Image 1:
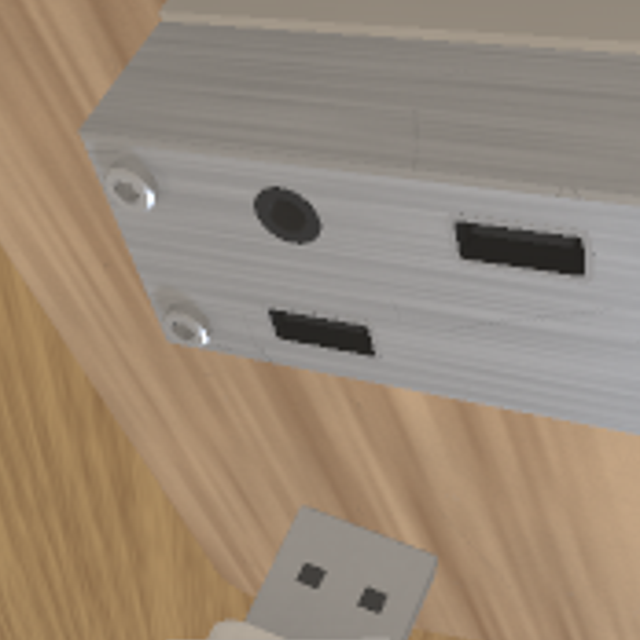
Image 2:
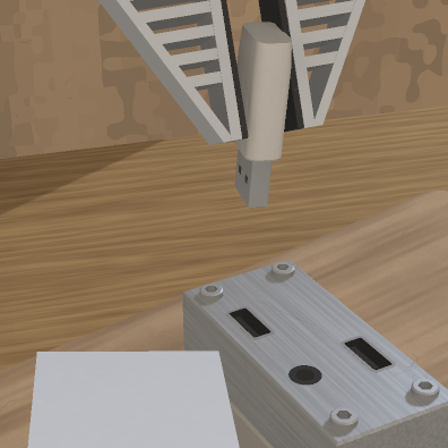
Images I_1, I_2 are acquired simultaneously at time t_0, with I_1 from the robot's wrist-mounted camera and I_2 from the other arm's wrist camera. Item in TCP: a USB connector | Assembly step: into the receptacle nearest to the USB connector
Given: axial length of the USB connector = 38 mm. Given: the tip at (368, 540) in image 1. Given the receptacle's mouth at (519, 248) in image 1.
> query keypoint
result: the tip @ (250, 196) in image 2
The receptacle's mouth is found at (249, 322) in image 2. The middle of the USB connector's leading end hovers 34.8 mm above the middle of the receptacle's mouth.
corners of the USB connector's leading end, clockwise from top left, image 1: (301, 502), (439, 555), (435, 577), (302, 525)
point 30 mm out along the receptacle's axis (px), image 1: (392, 495)
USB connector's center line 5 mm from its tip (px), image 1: (345, 591)
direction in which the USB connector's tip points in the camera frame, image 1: [0.42, -0.84, 0.34]
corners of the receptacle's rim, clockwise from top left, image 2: (228, 313), (245, 307), (271, 332), (254, 338)
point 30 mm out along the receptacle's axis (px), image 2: (250, 214)
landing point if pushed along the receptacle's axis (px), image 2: (250, 322)
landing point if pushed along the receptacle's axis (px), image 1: (518, 248)

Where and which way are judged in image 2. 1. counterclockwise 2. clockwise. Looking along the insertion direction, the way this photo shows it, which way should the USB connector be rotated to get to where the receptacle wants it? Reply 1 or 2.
1

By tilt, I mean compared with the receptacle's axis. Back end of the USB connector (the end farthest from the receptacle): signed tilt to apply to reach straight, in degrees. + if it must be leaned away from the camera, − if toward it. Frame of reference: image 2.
-3°

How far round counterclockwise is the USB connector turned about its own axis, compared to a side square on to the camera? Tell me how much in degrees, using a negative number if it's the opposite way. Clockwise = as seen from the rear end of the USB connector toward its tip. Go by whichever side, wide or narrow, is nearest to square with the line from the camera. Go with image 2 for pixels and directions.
18

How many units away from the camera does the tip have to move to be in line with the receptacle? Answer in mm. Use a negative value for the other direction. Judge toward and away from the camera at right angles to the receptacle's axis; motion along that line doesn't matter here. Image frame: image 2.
0.1
